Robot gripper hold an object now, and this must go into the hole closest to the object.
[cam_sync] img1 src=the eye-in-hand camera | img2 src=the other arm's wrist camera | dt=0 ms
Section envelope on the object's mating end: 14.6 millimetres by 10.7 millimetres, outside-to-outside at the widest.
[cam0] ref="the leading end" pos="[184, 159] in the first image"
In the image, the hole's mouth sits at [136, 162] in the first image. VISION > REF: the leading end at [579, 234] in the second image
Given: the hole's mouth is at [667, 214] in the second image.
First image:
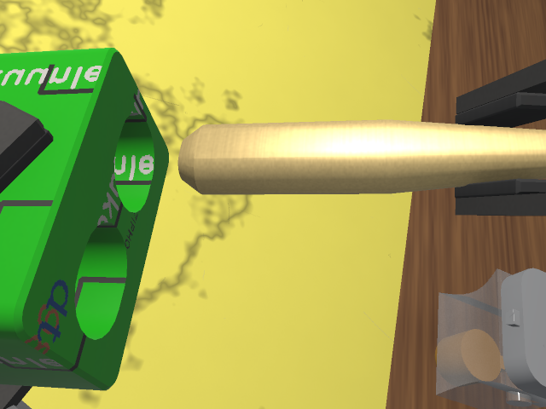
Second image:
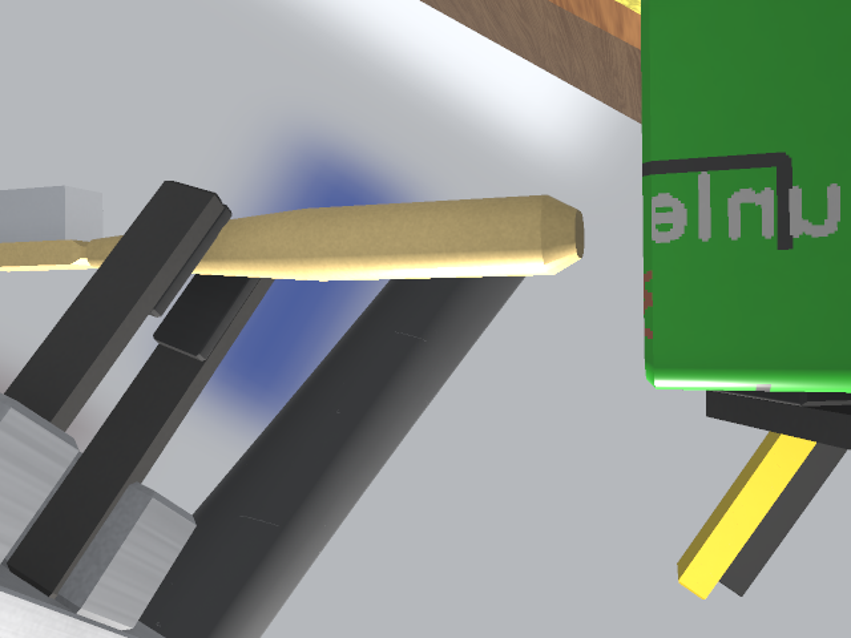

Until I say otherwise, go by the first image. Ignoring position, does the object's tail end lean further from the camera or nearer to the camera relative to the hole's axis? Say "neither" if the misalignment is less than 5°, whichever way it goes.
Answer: neither
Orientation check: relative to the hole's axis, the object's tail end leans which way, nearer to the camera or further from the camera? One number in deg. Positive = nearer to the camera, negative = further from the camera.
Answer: -0.1
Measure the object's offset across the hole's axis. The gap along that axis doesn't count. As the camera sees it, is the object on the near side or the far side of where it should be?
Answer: the near side
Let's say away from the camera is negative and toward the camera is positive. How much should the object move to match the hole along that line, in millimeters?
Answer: -2.6 mm
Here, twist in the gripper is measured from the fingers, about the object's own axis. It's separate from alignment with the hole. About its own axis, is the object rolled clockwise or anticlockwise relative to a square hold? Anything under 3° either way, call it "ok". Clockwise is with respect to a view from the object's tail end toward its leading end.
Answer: Clockwise
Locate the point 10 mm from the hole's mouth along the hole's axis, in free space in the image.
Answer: [182, 161]
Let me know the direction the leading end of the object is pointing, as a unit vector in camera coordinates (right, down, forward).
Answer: [-0.99, 0.00, 0.17]
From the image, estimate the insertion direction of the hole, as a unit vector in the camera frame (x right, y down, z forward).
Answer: [-0.99, 0.00, 0.17]
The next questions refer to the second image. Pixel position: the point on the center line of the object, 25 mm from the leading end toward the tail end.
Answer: [408, 241]
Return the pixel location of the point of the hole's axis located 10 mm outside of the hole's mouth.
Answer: [591, 217]
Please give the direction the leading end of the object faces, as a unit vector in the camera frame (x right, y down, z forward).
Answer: [0.95, -0.01, -0.32]
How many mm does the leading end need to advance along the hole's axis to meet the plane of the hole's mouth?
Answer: 11.5 mm
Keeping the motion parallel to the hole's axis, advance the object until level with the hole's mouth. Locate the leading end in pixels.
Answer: [666, 230]
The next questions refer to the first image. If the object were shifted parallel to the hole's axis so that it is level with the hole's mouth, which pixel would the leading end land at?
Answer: [130, 160]
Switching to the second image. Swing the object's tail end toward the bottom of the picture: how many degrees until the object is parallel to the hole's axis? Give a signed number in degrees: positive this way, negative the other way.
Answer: 0.1
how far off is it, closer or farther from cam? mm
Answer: closer, 1.5 mm
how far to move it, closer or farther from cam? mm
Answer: farther, 1.5 mm
